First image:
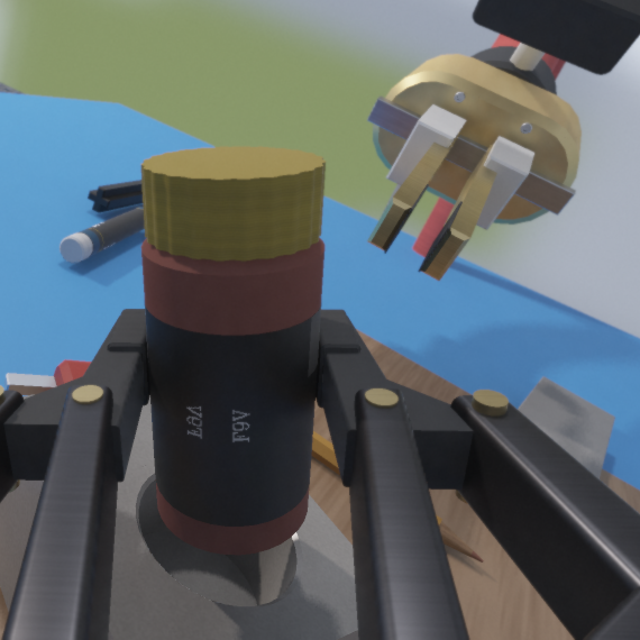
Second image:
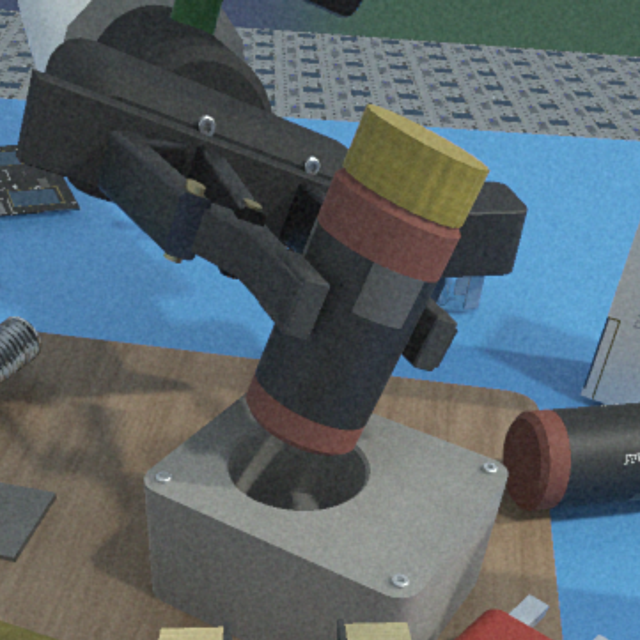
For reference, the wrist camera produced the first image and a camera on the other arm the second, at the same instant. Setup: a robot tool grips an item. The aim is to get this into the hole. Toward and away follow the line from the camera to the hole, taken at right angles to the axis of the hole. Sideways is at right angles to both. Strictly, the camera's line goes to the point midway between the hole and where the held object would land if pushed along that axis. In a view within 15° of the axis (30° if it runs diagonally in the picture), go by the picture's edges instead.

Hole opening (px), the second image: x=297, y=464
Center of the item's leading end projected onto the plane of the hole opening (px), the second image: x=296, y=457
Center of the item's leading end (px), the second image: x=298, y=425
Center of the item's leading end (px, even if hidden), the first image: x=231, y=503
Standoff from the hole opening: 9.7 mm
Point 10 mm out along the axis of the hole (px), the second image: x=299, y=432
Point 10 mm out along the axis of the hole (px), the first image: x=237, y=493

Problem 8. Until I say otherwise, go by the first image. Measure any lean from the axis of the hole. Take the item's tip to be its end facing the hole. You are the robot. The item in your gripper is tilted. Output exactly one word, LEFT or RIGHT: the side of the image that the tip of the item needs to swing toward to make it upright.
LEFT
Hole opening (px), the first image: x=220, y=526
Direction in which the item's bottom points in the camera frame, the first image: [0.03, 0.92, 0.40]

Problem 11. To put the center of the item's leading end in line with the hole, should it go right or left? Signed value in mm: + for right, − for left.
0.0

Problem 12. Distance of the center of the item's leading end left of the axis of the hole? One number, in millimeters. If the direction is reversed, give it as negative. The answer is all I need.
0.0
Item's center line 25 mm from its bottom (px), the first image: x=232, y=401
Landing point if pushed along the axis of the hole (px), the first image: x=215, y=536
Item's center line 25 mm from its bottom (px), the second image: x=338, y=336

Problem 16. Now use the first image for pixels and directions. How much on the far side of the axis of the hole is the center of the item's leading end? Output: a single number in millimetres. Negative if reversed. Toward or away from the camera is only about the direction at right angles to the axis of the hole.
-3.4

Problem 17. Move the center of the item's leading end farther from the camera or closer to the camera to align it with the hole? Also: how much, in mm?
3.4 mm farther

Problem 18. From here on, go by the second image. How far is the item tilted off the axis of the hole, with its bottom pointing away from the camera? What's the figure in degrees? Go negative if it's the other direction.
-9
